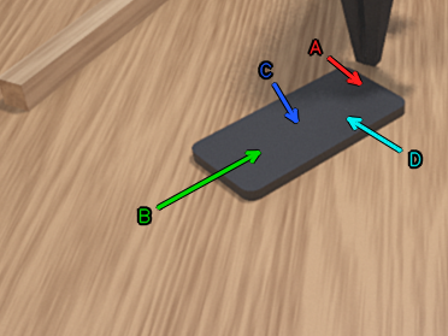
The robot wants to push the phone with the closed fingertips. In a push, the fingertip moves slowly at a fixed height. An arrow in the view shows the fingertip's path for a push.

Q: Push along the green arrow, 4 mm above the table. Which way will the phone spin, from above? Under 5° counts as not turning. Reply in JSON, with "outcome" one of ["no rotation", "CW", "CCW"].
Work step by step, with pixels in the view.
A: The push goes from (158, 207) to (258, 152).
In the view, it goes mostly right.
The center of mass is at (301, 128).
The push's line passes through the center of mass.
Pushing right, through the center of mass, slides it with almost no turn.
Answer: {"outcome": "no rotation"}
